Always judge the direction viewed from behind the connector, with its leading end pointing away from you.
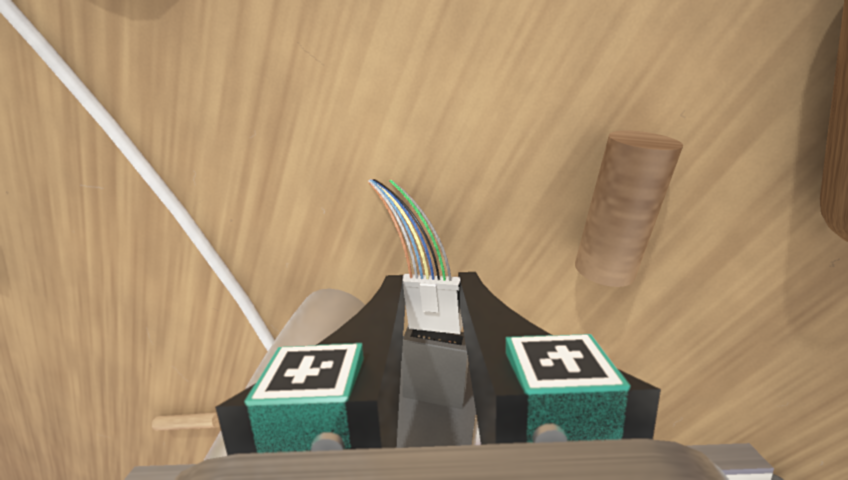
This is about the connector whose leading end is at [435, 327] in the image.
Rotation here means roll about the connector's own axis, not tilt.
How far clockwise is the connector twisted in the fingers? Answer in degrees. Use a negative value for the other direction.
17.5
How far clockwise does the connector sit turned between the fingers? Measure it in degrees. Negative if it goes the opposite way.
17.5
